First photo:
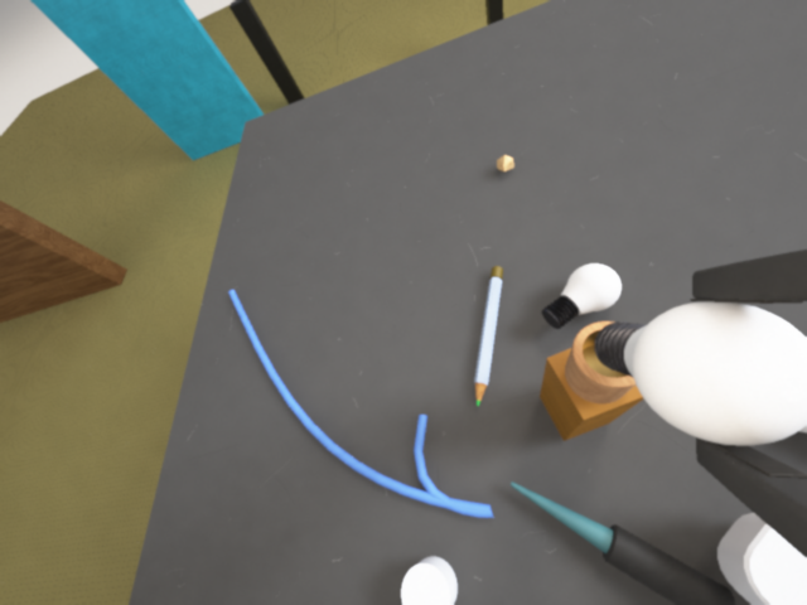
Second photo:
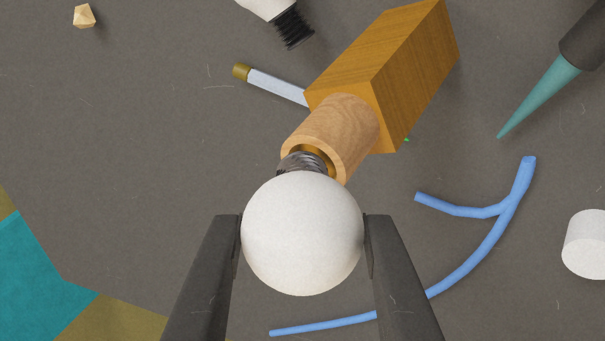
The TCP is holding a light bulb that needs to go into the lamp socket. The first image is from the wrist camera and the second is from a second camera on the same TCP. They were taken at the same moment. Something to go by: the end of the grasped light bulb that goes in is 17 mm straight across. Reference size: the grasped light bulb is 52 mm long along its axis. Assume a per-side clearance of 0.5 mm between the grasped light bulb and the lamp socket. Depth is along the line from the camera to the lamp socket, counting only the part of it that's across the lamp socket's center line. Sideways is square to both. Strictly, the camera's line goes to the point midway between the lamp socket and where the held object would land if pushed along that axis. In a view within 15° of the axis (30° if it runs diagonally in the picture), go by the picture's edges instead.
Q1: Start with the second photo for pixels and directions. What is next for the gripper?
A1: Swing the light bulb's back end 15° left and 30° away from the camera, pivoting on its leading end. Move the light bulb 0.9 mm right and 0.7 mm away from the camera. Then slide it straight in.
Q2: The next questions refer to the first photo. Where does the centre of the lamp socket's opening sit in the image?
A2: (610, 352)
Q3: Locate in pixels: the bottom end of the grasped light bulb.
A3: (617, 345)
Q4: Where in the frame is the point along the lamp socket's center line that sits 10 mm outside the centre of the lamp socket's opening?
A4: (617, 342)
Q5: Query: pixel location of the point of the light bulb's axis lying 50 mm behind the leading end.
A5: (779, 386)
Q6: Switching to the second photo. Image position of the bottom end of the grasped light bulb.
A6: (302, 174)
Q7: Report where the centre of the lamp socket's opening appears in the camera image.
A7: (311, 166)
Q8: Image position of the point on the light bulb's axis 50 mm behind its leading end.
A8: (302, 261)
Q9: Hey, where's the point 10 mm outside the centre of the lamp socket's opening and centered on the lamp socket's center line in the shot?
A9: (296, 185)
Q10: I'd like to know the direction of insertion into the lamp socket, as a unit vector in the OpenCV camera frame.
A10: [0.48, -0.57, 0.66]
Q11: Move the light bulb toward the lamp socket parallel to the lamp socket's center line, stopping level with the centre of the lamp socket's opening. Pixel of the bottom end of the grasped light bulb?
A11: (310, 164)
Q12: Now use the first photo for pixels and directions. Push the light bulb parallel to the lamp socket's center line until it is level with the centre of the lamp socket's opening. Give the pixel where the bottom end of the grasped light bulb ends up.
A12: (614, 351)
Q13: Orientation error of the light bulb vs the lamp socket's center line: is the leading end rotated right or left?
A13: Left
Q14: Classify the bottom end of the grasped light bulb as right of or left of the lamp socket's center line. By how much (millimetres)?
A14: Right, 1.1 mm
